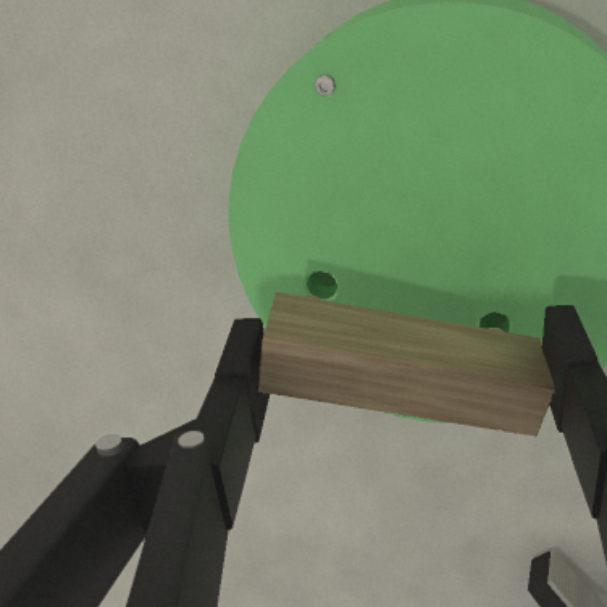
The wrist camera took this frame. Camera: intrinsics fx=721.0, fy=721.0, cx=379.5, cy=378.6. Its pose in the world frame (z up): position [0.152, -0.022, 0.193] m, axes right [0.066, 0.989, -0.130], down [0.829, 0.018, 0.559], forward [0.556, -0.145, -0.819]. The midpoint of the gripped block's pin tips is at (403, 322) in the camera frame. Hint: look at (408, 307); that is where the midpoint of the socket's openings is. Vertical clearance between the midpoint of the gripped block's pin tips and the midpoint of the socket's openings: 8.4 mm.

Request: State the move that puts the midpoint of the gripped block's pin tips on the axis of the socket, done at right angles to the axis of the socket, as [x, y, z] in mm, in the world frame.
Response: [0.1, 0.4, 0.0]
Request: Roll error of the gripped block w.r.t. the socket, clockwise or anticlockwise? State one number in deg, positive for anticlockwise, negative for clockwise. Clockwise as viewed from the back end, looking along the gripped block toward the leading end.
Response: 0.0
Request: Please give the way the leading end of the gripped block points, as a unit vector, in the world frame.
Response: [0.00, -0.12, -0.99]
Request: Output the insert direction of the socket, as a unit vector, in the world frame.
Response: [0.00, 0.00, -1.00]
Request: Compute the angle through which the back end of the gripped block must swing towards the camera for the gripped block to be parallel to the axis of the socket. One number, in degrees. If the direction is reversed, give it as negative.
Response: -1.4
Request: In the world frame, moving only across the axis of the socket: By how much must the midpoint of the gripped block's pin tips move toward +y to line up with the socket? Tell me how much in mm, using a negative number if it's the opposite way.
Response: 0
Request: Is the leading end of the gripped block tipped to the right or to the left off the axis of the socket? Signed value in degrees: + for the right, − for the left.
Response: -6.9
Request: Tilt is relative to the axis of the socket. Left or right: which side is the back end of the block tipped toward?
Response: Right
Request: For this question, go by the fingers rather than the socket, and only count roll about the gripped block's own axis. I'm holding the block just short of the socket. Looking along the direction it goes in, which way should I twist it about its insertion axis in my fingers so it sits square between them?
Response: Counterclockwise
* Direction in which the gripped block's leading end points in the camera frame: [0.01, -0.56, 0.83]
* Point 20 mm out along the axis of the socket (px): (399, 346)
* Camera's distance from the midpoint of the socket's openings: 19.4 cm
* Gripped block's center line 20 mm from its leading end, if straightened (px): (394, 364)
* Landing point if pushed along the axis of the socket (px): (406, 306)
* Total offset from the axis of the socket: 0 mm
